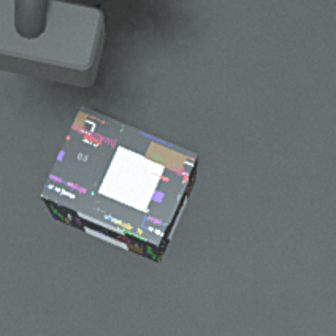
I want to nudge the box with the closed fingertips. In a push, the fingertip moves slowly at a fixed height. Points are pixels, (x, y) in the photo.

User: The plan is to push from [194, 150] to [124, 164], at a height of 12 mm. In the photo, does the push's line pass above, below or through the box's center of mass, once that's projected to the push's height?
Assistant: Above it

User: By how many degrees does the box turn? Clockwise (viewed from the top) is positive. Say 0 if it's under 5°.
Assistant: -17
